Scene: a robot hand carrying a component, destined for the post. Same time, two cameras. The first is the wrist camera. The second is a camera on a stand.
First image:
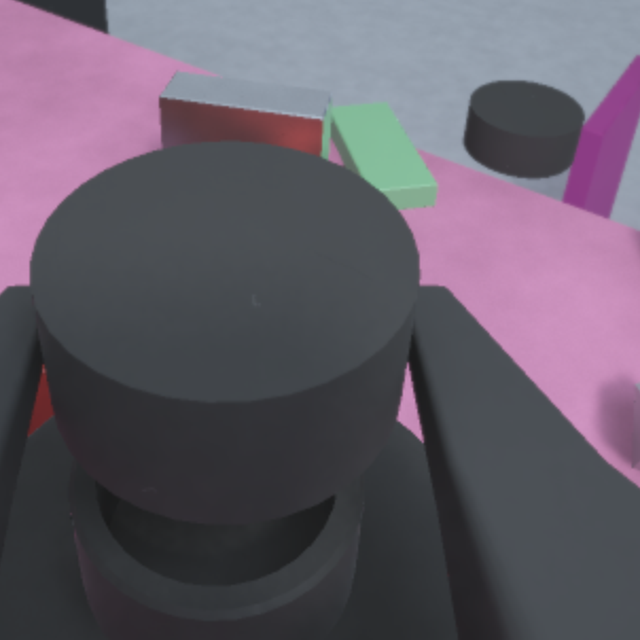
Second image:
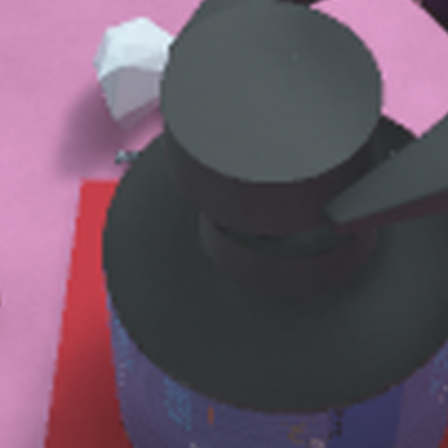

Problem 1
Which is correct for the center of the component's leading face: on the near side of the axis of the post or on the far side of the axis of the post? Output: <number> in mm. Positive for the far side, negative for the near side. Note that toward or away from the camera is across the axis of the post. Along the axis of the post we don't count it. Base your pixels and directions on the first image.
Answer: 4.5
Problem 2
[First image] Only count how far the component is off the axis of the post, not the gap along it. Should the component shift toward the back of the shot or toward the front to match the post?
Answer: Toward the front
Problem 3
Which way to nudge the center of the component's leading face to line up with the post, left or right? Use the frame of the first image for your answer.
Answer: left
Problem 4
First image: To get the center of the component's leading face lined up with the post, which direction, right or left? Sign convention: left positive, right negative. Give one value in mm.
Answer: 1.6
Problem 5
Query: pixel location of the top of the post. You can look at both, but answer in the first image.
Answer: [217, 466]
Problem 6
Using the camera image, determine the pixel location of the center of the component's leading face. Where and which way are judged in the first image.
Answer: [226, 364]
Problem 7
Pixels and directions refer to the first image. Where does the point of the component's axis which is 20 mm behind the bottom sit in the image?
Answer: [225, 253]
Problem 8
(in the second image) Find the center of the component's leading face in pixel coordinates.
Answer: [270, 145]
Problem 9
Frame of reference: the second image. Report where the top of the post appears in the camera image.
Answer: [289, 178]
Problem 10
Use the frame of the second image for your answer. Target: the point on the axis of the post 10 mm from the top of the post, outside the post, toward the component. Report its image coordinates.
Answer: [290, 154]
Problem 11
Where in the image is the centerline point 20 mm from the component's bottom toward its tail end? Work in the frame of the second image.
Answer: [271, 92]
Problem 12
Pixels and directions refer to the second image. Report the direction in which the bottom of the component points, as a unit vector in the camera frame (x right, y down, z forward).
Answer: [0.03, 0.56, 0.83]
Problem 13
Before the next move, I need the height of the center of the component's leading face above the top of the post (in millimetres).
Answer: 15.9 mm
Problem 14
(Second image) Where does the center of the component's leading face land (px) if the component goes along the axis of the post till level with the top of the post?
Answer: [270, 184]
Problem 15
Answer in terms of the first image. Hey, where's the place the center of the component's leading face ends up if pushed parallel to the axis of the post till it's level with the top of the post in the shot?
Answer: [227, 439]
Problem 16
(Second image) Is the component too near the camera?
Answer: Yes
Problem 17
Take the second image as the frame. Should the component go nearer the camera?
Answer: No
